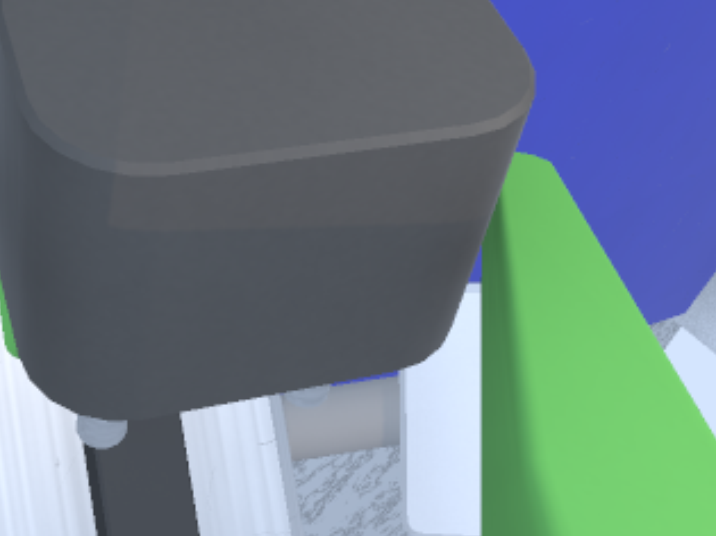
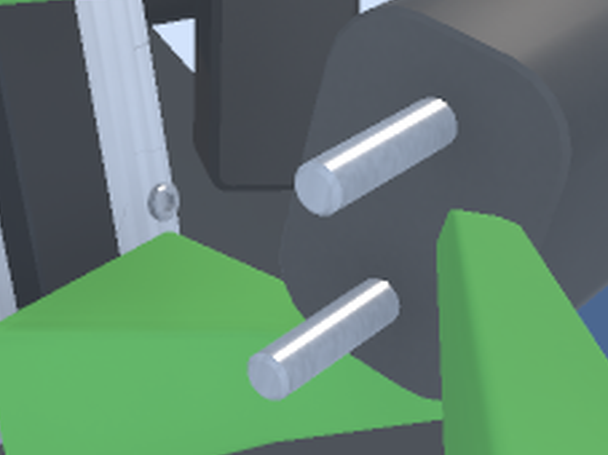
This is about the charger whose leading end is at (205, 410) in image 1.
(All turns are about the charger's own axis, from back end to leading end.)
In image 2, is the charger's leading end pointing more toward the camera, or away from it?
Toward
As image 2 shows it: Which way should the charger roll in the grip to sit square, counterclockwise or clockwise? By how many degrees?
Counterclockwise, 24 degrees
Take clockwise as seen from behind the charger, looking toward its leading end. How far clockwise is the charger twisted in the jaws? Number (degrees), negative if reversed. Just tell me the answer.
-24
